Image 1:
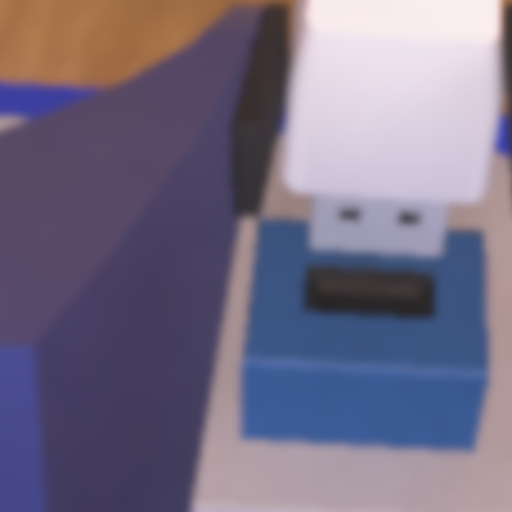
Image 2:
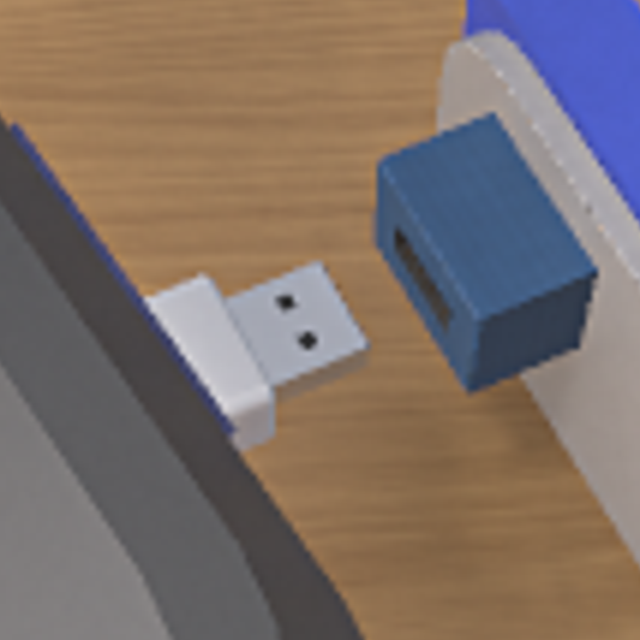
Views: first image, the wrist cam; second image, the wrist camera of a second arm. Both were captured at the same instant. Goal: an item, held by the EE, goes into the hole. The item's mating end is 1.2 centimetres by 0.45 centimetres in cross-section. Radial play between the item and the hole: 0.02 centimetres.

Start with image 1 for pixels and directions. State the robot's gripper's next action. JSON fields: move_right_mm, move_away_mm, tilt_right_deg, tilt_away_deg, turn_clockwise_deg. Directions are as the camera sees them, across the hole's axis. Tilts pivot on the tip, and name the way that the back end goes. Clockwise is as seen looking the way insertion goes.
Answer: {"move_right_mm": 0.0, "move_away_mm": -0.2, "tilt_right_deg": 0, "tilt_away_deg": 0, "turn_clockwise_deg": 0}
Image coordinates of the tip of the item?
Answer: (375, 231)
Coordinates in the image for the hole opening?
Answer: (369, 291)
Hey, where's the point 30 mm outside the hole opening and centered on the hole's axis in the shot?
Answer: (392, 88)
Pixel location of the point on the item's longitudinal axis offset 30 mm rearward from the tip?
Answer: (402, 10)
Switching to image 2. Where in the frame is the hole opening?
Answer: (422, 279)
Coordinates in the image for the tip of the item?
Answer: (344, 313)
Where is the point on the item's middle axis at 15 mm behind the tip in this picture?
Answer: (217, 365)
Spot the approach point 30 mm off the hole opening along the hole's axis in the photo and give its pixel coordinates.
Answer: (169, 385)
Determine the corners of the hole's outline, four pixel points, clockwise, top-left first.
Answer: (396, 222), (451, 310), (448, 335), (394, 249)
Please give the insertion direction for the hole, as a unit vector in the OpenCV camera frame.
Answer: [0.90, -0.40, 0.17]
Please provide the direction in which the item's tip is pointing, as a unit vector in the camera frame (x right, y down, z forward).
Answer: [0.90, -0.40, 0.17]
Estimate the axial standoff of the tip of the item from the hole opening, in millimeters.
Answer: 9.3 mm
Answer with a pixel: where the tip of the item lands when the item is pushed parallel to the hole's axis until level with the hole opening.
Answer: (422, 280)
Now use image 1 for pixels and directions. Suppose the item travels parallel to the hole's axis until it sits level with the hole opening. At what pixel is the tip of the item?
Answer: (369, 289)
